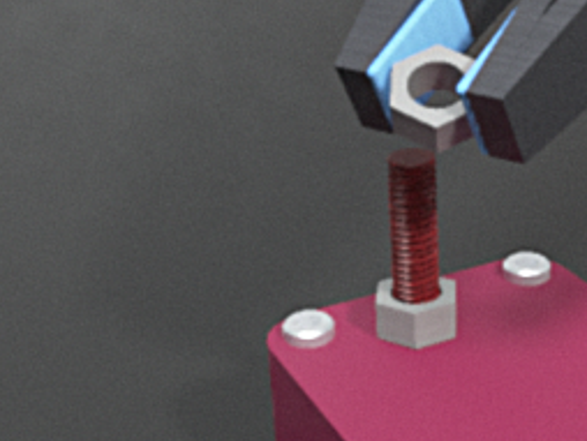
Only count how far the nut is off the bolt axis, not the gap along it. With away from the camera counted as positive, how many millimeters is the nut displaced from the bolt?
-9 mm
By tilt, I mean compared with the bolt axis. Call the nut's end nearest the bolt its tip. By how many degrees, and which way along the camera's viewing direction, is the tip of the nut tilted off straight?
34° away from the camera
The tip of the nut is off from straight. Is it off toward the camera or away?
away
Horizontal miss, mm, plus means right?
3 mm
